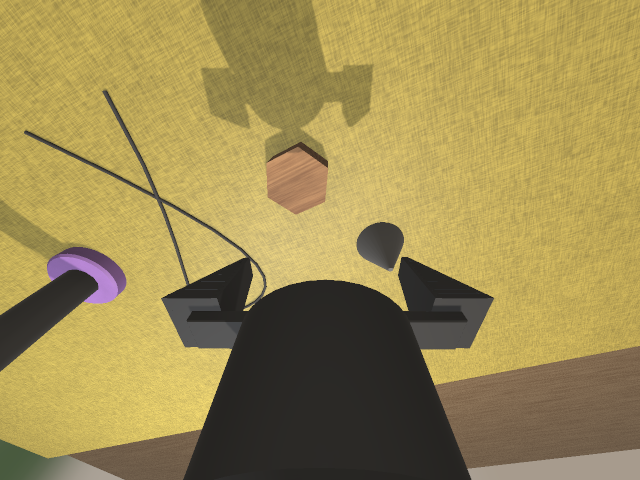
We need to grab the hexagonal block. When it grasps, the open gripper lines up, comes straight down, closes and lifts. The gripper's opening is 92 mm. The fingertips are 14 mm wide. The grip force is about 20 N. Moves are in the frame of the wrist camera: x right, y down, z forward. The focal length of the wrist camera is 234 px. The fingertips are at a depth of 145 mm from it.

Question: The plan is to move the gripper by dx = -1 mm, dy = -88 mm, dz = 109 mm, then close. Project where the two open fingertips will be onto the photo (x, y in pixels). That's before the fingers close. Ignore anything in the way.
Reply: [279, 174] and [364, 173]

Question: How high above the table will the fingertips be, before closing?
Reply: 12 mm

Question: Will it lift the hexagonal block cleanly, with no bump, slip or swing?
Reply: No

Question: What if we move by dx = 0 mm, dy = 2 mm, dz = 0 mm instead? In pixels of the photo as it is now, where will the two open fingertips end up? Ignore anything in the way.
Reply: [251, 269] and [399, 269]

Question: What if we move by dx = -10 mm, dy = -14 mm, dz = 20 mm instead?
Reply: [245, 244] and [375, 243]

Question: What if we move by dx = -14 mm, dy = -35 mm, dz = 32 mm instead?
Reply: [245, 216] and [366, 215]

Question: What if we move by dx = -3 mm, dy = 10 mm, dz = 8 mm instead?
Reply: [251, 280] and [391, 280]

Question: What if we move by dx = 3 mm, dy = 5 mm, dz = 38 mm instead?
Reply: [269, 267] and [386, 266]

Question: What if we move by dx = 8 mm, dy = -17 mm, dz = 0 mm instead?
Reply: [264, 240] and [413, 239]

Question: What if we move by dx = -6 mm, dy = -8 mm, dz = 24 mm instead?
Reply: [252, 251] and [379, 251]
